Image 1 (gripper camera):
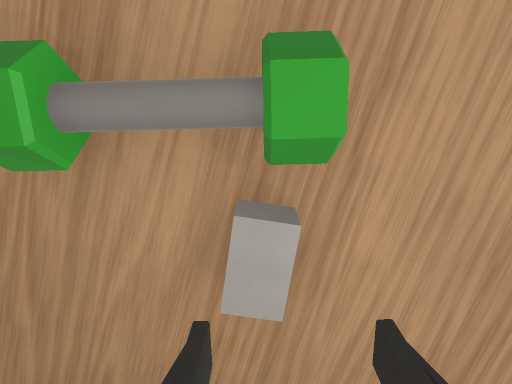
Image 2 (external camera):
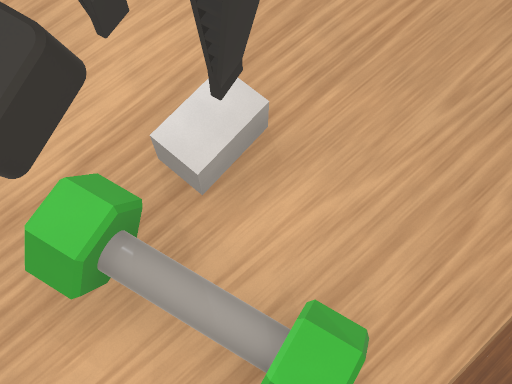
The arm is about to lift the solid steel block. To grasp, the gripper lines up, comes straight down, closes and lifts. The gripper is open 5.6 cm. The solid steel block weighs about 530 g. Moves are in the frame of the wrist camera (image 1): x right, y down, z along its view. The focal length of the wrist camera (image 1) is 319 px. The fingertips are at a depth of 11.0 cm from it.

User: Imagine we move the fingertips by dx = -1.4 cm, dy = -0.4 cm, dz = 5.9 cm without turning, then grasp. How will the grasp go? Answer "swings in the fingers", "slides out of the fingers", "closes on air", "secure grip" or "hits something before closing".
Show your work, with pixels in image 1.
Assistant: Open fingertips: (199, 282) and (305, 281)
Their height above the table: 3.9 cm
Way in: clear.
Between the pads: nothing. They close 0.7 cm short of it.
Answer: closes on air

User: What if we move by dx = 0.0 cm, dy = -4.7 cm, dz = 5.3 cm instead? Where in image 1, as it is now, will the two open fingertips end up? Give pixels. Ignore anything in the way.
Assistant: (225, 203) and (335, 201)

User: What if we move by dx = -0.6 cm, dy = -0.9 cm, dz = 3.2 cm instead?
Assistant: (208, 289) and (334, 288)

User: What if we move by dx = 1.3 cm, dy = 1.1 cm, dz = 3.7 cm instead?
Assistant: (250, 330) and (372, 329)

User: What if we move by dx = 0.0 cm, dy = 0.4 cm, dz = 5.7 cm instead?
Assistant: (226, 298) and (333, 297)

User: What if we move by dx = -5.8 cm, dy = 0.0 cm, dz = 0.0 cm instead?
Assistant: (43, 343) and (205, 342)

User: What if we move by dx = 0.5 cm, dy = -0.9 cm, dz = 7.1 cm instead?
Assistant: (236, 267) and (335, 266)

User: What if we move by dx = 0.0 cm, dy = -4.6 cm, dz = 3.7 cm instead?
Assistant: (222, 206) and (344, 205)

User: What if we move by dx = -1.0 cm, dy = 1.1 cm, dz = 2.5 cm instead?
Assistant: (195, 342) and (328, 341)
